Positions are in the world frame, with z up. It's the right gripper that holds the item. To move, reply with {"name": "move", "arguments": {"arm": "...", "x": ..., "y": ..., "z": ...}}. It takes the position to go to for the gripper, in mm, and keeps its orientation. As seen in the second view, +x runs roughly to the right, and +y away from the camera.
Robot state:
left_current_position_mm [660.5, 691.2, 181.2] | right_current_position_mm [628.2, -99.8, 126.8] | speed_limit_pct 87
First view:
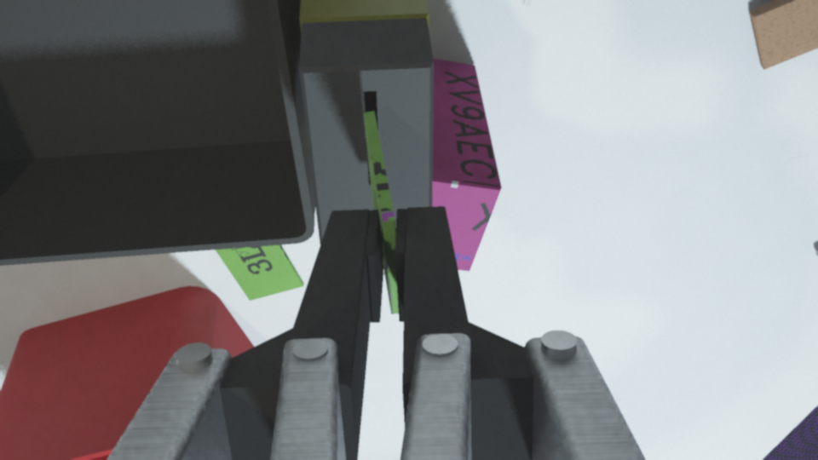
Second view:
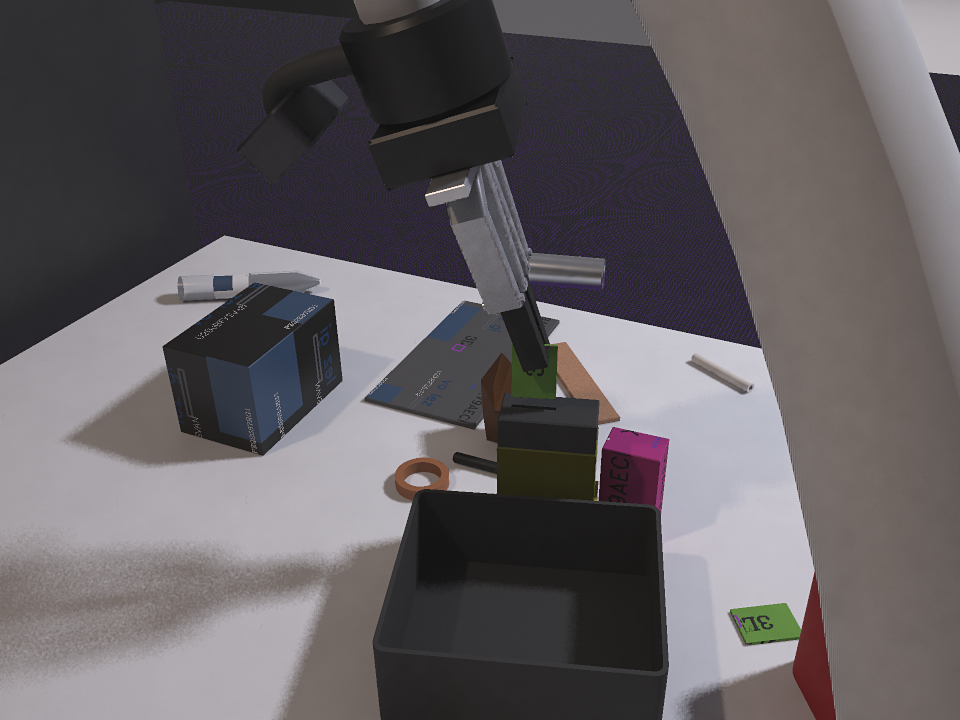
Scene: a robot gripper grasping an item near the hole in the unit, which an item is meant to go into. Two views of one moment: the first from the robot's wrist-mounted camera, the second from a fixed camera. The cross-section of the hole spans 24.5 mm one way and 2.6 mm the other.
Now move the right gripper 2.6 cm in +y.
{"name": "move", "arguments": {"arm": "right", "x": 628.2, "y": -73.8, "z": 126.8}}

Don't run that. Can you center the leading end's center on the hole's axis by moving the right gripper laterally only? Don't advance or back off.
{"name": "move", "arguments": {"arm": "right", "x": 628.2, "y": -99.8, "z": 126.8}}
